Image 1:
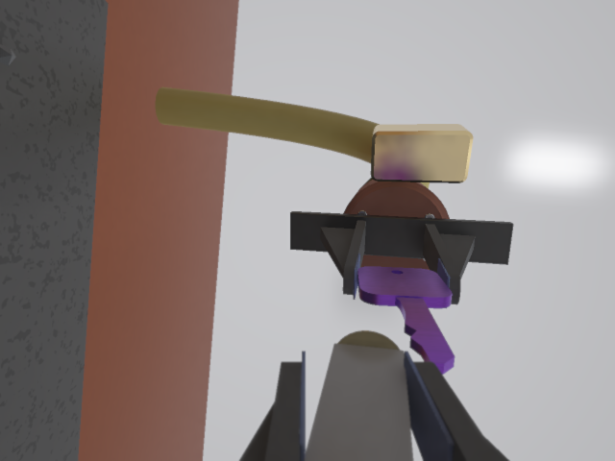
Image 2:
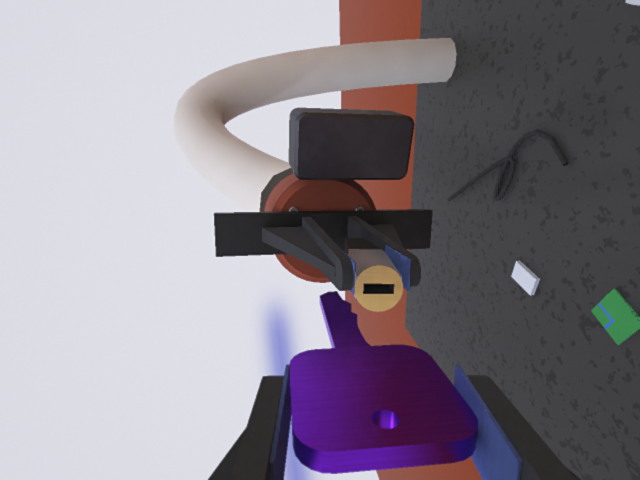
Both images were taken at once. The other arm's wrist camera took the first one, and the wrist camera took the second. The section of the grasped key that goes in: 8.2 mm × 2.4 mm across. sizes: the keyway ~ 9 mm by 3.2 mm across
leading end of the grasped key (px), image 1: (437, 368)
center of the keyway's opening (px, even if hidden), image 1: (367, 364)
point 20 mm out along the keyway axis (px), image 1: (371, 318)
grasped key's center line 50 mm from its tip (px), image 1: (399, 281)
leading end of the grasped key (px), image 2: (332, 295)
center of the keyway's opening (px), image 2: (378, 288)
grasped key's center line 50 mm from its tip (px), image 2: (376, 407)
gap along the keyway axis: 2.9 mm
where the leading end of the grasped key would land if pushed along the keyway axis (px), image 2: (332, 291)
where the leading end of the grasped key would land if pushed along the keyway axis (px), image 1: (439, 377)
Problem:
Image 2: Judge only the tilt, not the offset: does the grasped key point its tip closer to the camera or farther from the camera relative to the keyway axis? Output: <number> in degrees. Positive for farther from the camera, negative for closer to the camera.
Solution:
-2
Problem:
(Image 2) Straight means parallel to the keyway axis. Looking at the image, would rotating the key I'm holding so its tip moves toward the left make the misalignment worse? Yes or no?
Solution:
Yes
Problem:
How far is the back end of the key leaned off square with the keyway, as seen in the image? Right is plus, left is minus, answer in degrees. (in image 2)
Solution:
6°
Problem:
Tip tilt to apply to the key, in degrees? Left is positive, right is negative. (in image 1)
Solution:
+6°
